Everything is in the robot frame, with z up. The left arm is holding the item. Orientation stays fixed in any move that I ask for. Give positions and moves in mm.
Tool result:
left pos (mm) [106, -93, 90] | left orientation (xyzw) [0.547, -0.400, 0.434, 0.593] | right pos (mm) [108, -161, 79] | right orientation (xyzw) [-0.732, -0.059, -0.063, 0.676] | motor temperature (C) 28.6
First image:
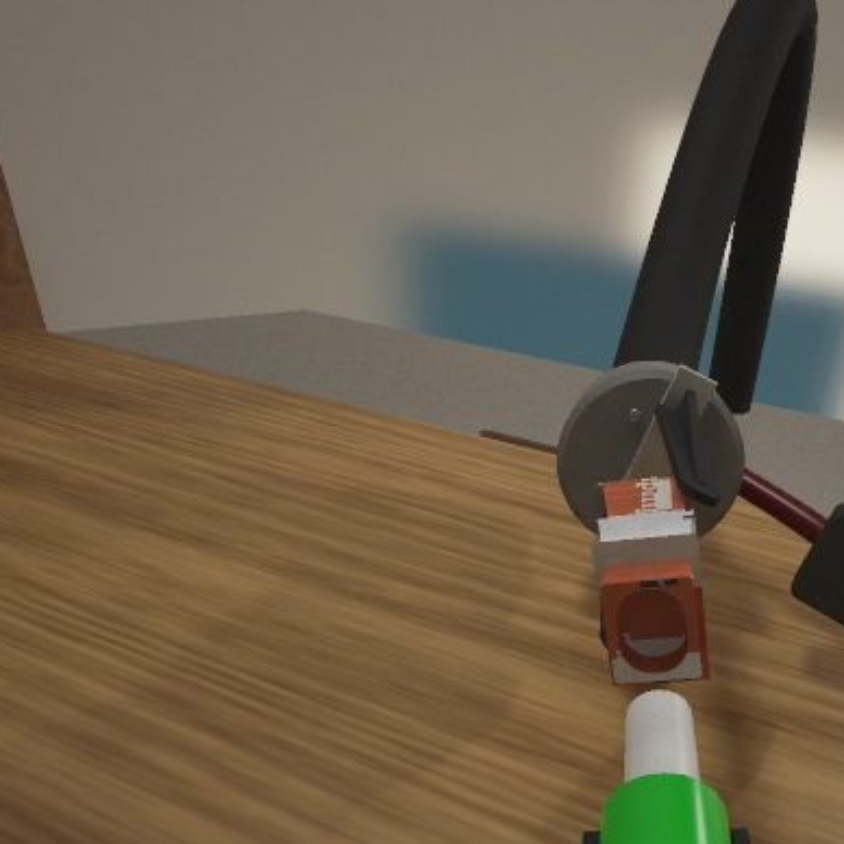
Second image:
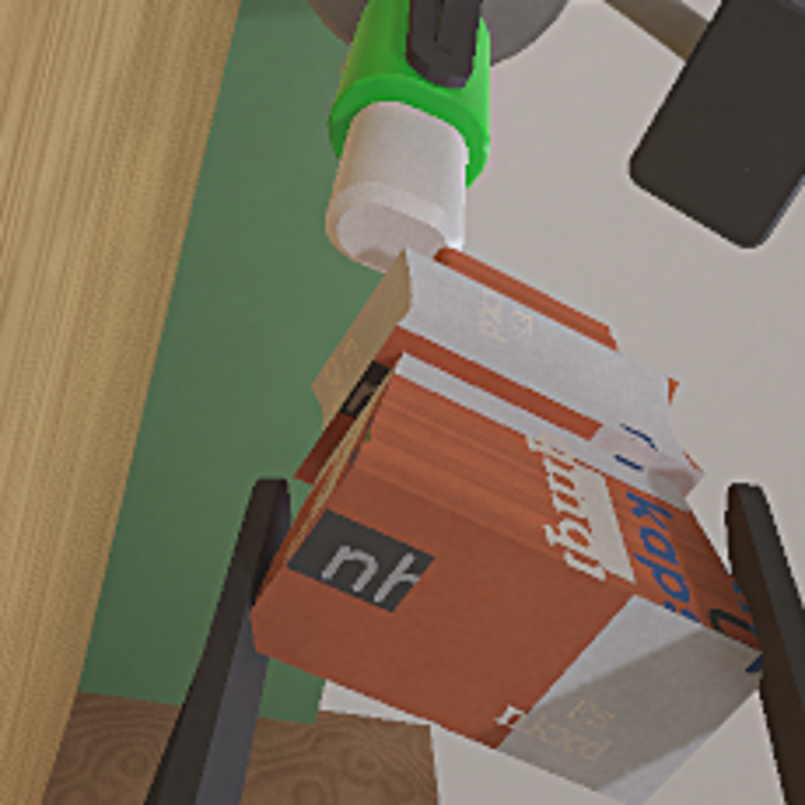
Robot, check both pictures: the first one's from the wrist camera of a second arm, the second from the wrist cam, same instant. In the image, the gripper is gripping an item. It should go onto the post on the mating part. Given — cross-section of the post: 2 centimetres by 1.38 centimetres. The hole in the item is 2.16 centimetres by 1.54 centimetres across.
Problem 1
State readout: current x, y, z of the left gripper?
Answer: [106, -93, 90]
